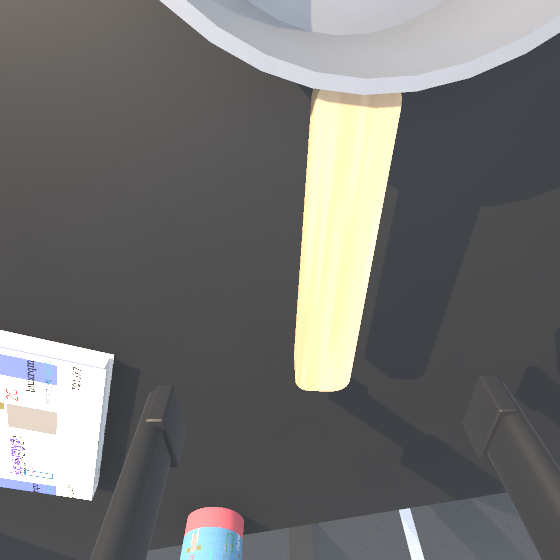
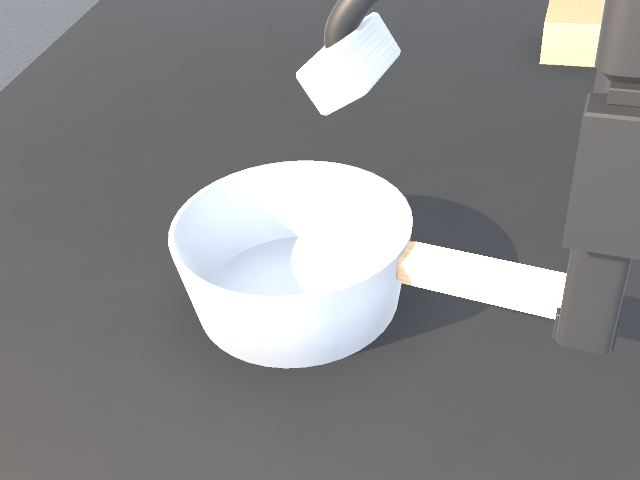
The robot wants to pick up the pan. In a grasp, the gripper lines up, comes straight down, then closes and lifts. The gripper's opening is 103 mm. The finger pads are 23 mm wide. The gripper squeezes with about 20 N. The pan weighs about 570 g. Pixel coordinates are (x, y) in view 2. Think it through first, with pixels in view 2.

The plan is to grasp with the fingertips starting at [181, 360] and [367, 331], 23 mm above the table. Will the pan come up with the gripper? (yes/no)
Way in: a finger hits the pan at [365, 279].
Answer: no
